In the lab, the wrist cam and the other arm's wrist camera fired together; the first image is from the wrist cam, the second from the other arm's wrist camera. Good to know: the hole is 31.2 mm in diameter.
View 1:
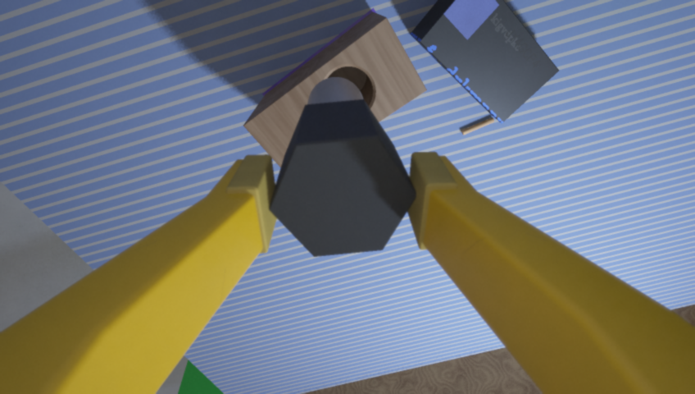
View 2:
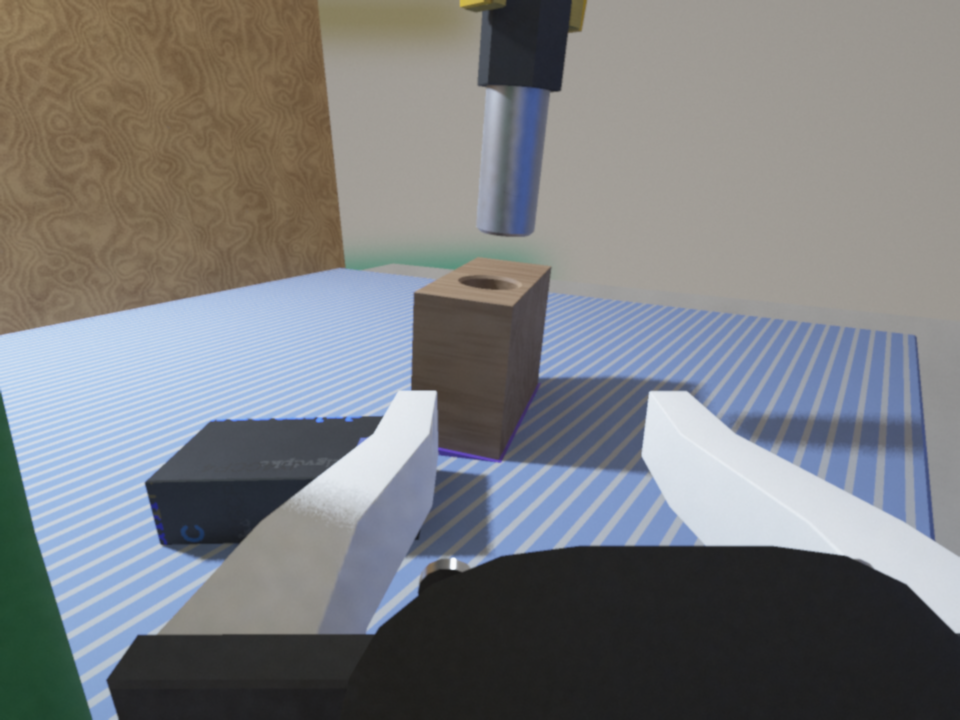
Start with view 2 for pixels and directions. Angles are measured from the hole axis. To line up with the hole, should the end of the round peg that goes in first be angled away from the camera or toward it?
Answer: toward
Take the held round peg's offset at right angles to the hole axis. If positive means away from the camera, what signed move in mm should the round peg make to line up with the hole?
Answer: -5.4 mm
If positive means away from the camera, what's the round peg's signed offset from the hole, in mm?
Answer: +5.4 mm
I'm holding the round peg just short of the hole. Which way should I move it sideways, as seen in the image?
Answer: Left.
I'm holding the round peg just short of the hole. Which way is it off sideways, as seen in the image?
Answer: Right.
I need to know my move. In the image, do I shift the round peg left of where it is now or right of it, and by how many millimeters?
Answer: Left of it, 5.7 mm
